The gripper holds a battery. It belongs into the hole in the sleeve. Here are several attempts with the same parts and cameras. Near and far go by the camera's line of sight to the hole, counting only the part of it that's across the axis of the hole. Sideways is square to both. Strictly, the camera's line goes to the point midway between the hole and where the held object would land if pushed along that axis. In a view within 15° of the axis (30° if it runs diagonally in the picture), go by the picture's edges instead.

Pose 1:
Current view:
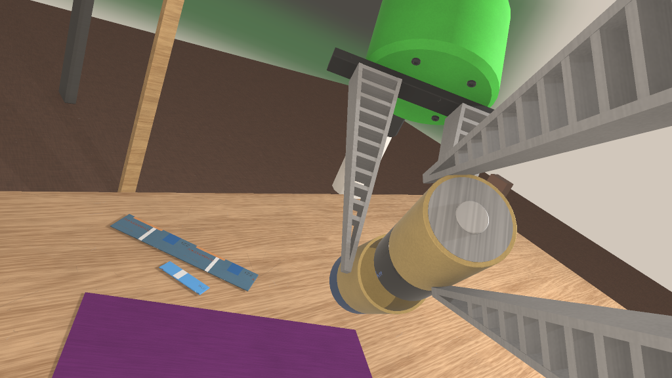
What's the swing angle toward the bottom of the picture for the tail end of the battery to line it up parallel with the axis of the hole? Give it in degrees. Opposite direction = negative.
9

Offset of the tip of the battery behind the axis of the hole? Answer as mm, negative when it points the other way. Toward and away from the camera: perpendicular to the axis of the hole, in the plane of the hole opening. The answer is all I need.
1.9

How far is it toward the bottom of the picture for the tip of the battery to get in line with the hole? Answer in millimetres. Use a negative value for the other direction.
2.3

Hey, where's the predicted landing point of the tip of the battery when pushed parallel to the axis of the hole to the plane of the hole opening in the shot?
(398, 267)

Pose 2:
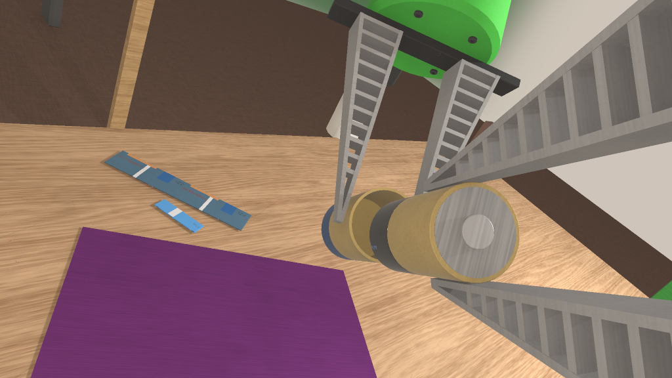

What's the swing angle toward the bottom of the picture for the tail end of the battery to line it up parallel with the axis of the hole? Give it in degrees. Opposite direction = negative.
0

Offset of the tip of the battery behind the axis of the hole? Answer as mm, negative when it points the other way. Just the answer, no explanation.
0.3

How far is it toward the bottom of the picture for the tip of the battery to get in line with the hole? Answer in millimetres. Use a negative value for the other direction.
-5.9

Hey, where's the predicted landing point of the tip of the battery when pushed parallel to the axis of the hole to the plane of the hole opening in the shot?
(387, 236)

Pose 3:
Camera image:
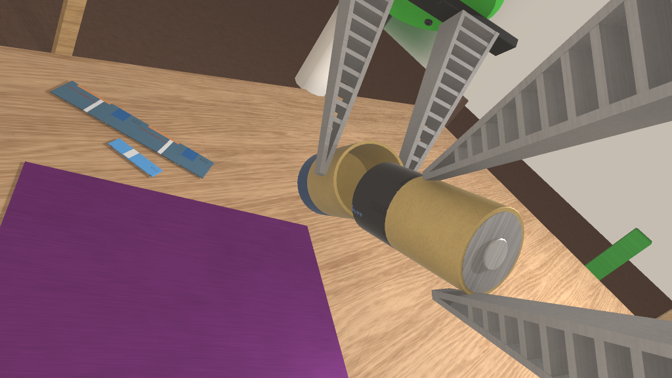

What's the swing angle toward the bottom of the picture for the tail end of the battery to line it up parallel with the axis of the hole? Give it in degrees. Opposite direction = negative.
-18

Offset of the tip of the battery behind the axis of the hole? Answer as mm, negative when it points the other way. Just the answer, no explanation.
-0.9

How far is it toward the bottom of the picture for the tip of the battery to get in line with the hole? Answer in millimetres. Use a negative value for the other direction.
-7.8

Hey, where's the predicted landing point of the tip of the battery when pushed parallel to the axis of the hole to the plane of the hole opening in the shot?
(369, 197)

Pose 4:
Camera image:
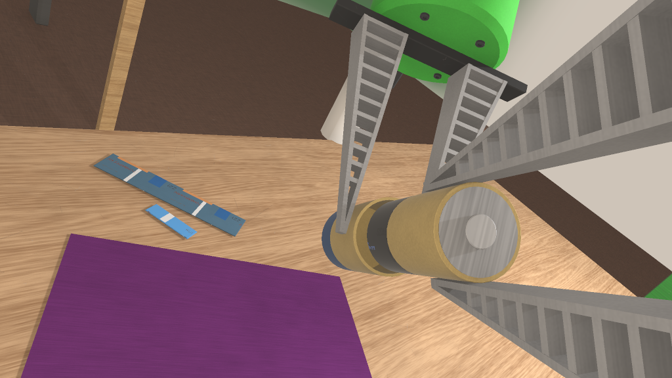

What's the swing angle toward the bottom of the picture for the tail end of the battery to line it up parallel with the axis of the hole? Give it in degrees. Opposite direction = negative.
0

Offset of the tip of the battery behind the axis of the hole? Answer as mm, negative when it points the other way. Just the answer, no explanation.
0.0

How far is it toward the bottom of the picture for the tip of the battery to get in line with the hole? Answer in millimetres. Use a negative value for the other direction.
0.0

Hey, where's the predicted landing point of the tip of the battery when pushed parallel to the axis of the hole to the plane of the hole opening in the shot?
(390, 236)

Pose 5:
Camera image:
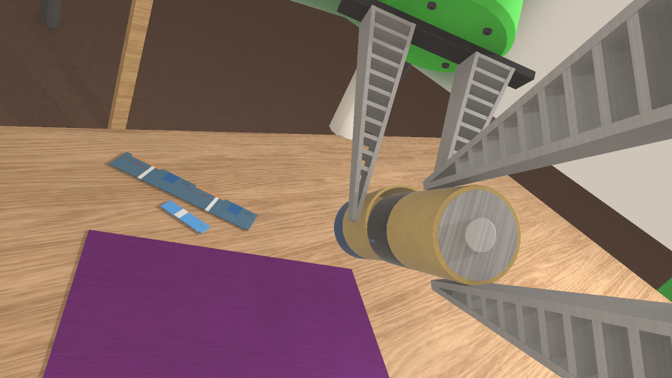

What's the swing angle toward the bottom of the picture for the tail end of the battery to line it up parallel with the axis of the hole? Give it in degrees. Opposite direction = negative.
-4

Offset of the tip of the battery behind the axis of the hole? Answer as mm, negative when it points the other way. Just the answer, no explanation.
-6.8

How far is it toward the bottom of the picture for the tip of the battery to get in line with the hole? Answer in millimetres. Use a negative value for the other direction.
-2.7

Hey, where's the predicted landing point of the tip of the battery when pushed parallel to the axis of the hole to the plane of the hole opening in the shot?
(390, 229)

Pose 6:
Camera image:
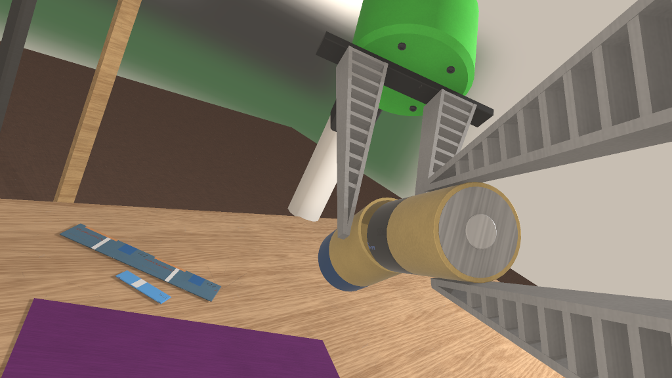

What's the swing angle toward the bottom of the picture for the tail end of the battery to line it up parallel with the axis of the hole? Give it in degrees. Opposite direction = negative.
-10

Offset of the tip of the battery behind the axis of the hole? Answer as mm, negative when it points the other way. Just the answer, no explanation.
-6.3

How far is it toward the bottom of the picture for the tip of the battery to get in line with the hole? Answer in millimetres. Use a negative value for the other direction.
-2.3

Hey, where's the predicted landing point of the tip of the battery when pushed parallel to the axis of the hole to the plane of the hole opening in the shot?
(386, 243)

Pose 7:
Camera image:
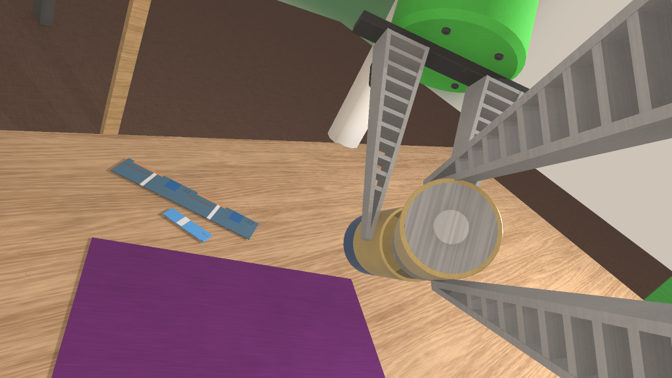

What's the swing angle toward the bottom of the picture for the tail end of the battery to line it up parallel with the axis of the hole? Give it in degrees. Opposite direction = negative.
5

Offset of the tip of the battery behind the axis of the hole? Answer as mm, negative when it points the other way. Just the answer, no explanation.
-2.9

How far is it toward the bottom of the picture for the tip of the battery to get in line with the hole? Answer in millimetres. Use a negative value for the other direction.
-0.6

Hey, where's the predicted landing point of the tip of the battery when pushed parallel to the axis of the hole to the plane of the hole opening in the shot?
(409, 244)

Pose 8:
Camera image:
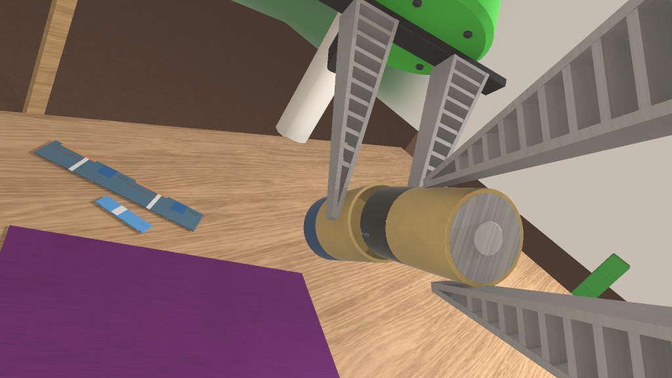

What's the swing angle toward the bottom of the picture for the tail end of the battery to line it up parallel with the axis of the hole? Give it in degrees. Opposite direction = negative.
-8

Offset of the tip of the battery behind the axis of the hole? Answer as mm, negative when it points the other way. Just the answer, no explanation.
-0.6

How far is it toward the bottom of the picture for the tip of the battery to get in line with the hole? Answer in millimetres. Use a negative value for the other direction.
-0.5

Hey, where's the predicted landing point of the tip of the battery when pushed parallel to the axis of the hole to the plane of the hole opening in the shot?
(383, 223)
